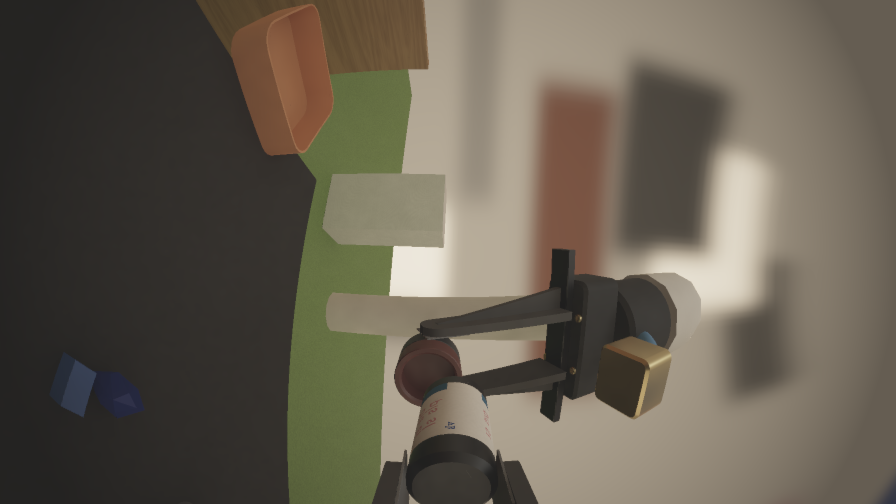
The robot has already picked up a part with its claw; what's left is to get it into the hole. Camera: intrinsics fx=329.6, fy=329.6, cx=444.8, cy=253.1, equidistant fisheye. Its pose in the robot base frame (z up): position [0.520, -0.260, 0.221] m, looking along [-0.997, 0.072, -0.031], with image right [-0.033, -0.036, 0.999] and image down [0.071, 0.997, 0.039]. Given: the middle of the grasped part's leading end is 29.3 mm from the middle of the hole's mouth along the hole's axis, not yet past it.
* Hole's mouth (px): (428, 379)
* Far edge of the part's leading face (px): (454, 422)
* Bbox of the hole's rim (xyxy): [401, 355, 454, 402]
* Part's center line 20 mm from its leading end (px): (453, 431)
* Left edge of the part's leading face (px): (428, 400)
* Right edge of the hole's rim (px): (455, 379)
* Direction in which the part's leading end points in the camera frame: [0.04, -0.07, 1.00]
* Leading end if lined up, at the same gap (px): (425, 411)
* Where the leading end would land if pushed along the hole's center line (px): (452, 370)
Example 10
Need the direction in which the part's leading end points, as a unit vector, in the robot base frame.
[-1.00, 0.00, 0.01]
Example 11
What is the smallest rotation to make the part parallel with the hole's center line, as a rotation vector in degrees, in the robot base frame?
[0, -3, 0]
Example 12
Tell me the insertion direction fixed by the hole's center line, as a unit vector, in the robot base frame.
[-1.00, 0.00, -0.04]
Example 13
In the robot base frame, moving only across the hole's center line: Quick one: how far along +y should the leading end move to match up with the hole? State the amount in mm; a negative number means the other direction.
5
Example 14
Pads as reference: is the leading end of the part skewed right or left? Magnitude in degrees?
3° right
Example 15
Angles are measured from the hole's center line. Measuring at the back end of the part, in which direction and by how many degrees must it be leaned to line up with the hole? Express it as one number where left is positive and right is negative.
-3°
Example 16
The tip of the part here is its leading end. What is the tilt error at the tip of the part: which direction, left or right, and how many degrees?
Right, 3°
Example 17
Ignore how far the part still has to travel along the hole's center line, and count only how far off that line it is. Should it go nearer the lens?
No
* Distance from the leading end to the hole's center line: 12 mm
